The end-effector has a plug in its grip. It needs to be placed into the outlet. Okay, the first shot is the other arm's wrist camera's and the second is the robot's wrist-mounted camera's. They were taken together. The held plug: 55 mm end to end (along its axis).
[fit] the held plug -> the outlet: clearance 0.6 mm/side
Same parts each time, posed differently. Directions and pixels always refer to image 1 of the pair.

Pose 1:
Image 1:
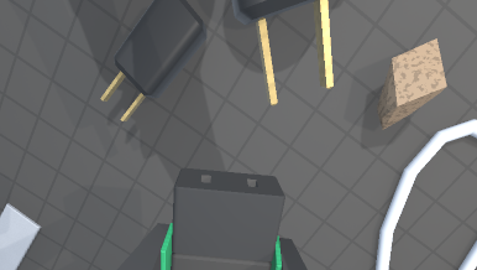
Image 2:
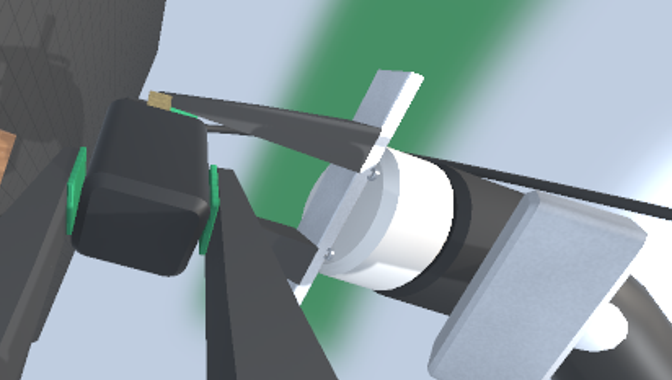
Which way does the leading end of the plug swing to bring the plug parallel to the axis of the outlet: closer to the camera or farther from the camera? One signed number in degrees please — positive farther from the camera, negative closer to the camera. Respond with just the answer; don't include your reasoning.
-4
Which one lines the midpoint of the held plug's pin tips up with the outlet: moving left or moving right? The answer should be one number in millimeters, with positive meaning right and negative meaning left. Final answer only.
-14.2
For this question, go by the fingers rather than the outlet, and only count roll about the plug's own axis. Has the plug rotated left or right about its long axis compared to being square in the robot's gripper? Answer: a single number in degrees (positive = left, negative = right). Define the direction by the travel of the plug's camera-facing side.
8
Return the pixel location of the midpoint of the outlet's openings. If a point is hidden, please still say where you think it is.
[229, 180]

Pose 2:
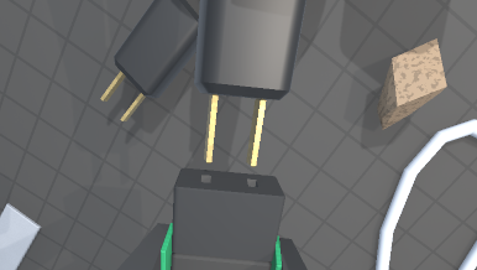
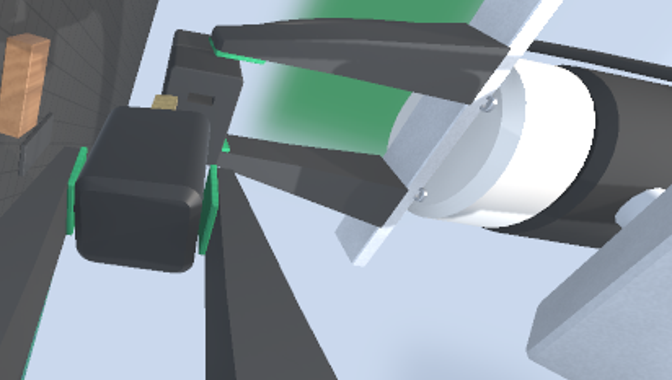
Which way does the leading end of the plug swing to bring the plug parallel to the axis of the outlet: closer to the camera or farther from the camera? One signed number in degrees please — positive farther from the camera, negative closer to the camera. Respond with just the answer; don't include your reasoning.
4
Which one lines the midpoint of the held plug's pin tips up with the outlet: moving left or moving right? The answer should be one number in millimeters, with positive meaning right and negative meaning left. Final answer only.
0.6
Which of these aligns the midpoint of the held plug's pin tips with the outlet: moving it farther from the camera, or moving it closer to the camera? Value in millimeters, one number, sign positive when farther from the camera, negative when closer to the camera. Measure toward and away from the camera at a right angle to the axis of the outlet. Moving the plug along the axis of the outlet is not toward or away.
-8.7
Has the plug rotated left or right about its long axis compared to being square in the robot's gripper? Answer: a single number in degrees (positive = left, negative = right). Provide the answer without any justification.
-5
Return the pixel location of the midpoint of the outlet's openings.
[229, 180]
